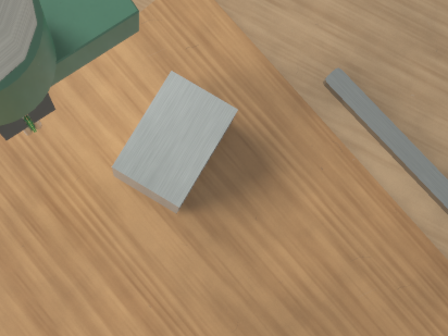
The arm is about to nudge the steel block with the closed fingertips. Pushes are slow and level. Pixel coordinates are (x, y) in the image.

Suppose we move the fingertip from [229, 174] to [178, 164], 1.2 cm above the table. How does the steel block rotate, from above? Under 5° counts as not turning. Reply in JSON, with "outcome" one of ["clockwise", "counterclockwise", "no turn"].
{"outcome": "clockwise"}
